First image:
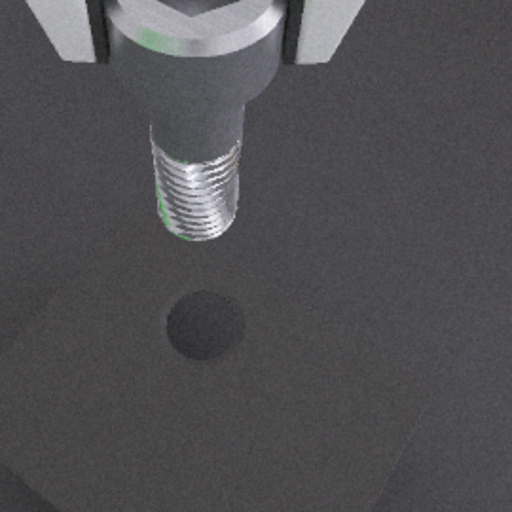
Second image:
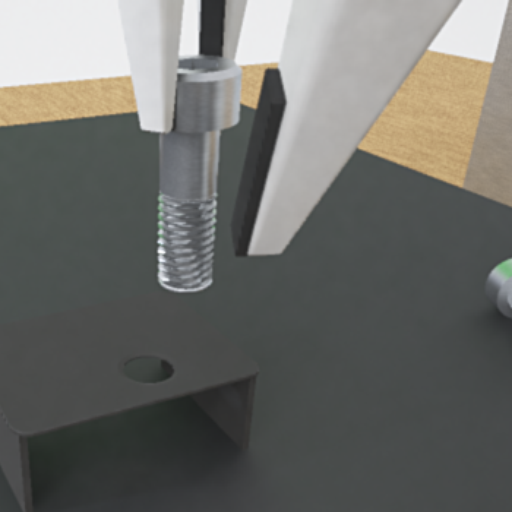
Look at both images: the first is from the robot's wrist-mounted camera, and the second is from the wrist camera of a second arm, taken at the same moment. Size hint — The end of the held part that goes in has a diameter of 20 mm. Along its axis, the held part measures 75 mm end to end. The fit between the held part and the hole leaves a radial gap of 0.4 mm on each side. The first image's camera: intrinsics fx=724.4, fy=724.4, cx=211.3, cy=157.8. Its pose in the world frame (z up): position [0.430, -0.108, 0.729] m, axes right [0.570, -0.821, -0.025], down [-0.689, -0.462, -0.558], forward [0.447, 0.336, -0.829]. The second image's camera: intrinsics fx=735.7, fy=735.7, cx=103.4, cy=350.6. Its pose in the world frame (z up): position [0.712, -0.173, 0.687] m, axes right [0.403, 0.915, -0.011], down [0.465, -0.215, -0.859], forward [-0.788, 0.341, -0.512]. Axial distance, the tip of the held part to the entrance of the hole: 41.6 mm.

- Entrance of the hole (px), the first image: (202, 323)
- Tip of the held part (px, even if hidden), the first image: (197, 208)
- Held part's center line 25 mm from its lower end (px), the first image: (196, 151)
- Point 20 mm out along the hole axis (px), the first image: (199, 295)
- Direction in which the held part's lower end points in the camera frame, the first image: [-0.01, 0.56, 0.83]
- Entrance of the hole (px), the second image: (148, 367)
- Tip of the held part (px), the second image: (184, 281)
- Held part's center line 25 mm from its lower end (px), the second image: (187, 217)
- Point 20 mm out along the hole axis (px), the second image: (149, 323)
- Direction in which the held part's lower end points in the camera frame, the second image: [0.03, 0.84, 0.54]
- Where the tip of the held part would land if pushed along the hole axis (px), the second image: (180, 377)
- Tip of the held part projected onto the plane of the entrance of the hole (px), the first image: (203, 278)
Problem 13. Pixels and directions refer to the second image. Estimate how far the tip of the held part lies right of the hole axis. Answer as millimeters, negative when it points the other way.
+12.6
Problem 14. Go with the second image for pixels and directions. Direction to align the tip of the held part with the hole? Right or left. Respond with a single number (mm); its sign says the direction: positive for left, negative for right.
+12.6
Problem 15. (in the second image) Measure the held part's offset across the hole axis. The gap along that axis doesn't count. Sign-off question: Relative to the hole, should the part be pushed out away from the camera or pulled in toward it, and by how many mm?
Out away from the camera, 6.5 mm
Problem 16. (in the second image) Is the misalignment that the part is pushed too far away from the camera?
No
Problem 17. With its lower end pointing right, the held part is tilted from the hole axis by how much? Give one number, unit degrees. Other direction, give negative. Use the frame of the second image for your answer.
+1.0
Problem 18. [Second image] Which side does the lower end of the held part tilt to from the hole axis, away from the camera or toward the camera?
Away
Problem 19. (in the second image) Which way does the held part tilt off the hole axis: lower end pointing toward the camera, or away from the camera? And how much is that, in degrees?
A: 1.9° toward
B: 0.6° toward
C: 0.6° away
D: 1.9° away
D
